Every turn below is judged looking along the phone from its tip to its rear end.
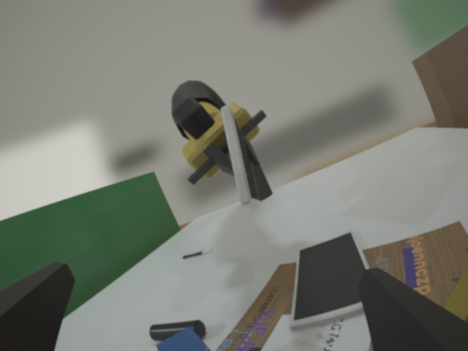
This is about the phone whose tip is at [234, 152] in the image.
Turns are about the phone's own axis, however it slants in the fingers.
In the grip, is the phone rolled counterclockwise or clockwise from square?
clockwise
